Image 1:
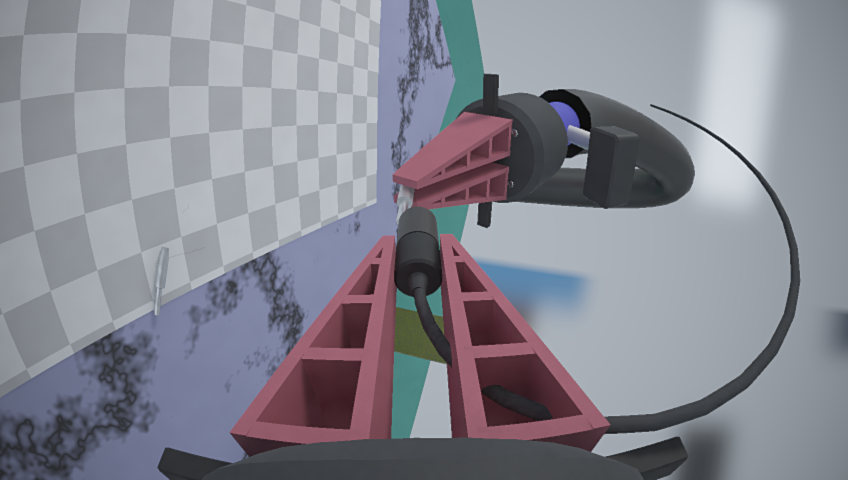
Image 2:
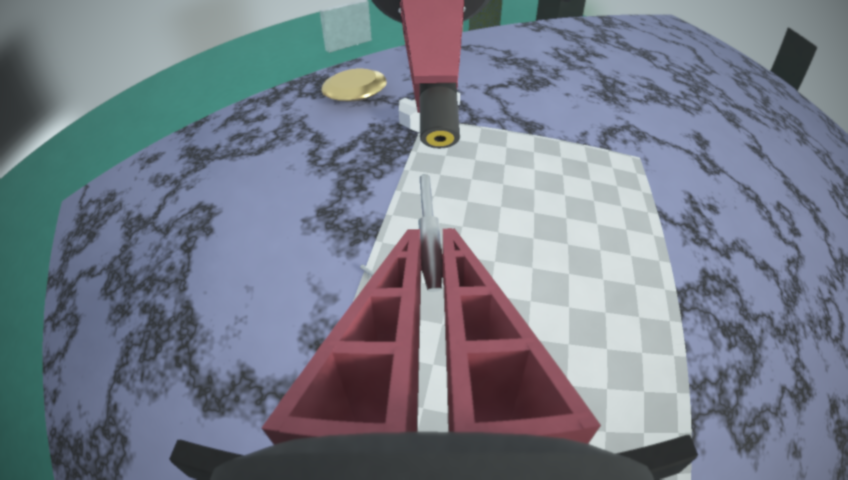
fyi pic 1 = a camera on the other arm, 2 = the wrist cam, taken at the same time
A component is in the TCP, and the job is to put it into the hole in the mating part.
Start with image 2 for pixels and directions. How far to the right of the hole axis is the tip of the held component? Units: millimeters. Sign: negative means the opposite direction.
-6

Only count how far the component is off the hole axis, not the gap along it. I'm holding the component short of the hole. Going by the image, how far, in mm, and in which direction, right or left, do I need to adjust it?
6 mm, right

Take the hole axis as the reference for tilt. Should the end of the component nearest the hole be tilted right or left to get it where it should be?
right

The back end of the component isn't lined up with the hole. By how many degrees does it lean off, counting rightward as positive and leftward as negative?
+3.7°

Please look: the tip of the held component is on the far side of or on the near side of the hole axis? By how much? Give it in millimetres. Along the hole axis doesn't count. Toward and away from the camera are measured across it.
7 mm to the far side

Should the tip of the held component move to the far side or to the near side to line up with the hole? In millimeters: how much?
7 mm to the near side

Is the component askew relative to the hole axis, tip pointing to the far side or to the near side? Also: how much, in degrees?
4.1° to the far side

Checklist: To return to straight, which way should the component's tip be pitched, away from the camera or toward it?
The tip should be pitched 4.1° toward the camera.
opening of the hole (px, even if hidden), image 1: x=417, y=223
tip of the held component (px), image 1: x=400, y=223
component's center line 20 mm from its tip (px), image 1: x=404, y=200
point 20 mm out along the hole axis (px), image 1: x=417, y=201
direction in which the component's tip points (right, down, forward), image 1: [-0.05, 0.57, -0.82]
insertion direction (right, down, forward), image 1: [0.02, 0.51, -0.86]
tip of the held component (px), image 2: x=424, y=176
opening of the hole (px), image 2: x=440, y=138
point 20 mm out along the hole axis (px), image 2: x=441, y=187
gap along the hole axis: 11 mm
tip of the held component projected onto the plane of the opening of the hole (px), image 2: x=424, y=149
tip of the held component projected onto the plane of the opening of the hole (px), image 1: x=399, y=237

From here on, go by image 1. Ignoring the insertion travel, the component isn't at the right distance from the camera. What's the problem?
It's too far from the camera.

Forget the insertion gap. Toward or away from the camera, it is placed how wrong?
Too far away from the camera

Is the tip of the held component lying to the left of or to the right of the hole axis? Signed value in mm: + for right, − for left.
-7
